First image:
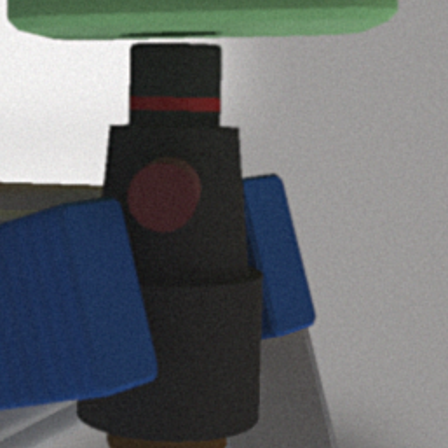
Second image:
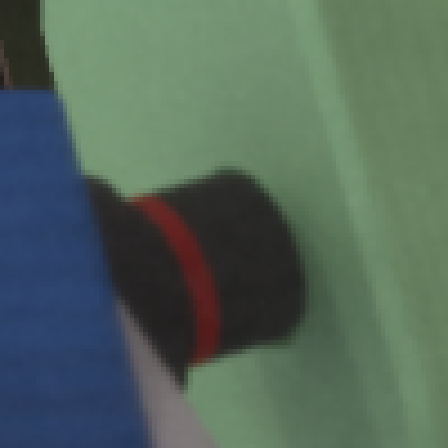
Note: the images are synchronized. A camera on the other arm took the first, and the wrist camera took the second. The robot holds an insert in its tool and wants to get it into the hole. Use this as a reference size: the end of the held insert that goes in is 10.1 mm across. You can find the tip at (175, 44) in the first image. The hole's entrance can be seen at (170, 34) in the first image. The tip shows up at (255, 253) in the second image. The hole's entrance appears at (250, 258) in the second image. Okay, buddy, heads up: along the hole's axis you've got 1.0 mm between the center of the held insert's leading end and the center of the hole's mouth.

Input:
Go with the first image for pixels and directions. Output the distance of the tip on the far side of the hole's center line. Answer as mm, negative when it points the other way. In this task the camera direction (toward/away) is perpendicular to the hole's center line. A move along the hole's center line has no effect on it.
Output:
2.5

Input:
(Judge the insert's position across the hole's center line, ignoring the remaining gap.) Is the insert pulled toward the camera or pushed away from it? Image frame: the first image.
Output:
pushed
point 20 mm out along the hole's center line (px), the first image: (173, 222)
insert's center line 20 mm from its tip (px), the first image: (171, 228)
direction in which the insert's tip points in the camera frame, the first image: [0.02, -1.00, -0.05]
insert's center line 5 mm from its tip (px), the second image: (178, 276)
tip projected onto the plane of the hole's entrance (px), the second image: (270, 250)
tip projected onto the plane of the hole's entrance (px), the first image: (175, 35)

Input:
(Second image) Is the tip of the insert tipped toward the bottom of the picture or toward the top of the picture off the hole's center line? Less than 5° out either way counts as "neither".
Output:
neither

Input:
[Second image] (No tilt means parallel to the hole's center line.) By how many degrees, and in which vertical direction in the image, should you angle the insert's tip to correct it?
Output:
2° down

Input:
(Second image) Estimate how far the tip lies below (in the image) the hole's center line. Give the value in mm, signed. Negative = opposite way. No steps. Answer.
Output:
-0.2
